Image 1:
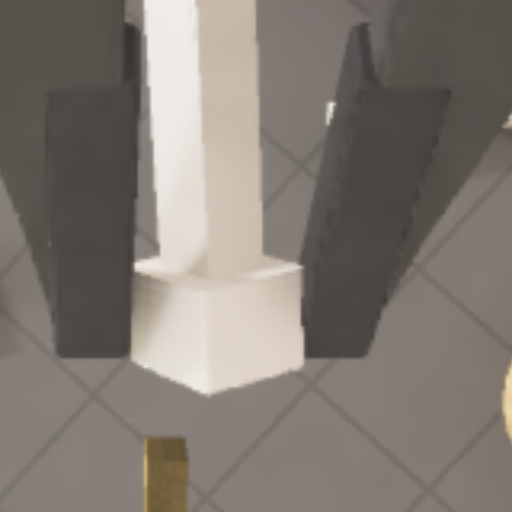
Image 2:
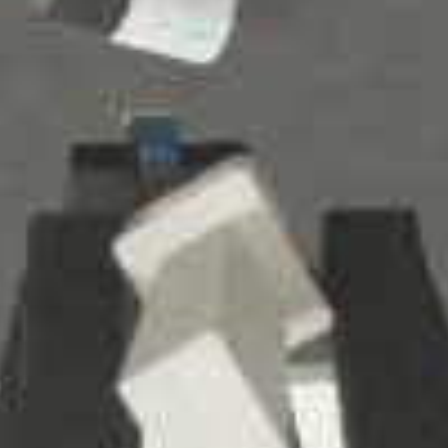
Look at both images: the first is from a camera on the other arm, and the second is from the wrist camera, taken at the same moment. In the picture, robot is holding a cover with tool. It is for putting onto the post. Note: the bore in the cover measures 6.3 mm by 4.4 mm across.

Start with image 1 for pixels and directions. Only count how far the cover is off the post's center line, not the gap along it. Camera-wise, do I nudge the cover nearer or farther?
nearer

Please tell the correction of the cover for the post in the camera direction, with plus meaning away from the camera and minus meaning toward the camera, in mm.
-3.9 mm

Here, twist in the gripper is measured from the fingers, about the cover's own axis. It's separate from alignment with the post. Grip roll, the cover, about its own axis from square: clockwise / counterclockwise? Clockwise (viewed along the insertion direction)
counterclockwise

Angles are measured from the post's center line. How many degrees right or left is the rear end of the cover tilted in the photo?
4.5° left.

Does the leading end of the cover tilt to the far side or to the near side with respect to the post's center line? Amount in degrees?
far side, 0.5°

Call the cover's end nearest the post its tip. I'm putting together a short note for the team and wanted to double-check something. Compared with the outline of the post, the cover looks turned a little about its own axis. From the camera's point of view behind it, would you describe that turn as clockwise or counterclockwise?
Counterclockwise

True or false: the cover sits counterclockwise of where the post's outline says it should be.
True.
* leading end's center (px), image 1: [215, 364]
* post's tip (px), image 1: [166, 448]
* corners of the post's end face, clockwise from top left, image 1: [144, 437], [184, 437], [188, 460], [146, 460]
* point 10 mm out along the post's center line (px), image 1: [168, 354]
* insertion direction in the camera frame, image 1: [0.00, 0.92, 0.38]
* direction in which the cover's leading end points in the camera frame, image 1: [0.08, 0.92, 0.38]
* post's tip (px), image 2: [165, 282]
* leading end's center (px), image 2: [226, 258]
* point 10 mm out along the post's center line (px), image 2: [167, 307]
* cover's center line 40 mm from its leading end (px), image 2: [208, 381]
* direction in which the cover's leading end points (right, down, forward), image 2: [0.08, 0.00, 1.00]
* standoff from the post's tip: 7.8 mm
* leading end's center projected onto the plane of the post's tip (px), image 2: [221, 242]
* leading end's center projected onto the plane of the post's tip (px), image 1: [213, 435]

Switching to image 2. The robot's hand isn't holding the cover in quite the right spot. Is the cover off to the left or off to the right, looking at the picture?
It's off to the right.

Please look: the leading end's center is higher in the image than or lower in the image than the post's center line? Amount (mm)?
higher, 3.6 mm

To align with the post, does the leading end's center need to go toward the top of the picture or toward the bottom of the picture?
down
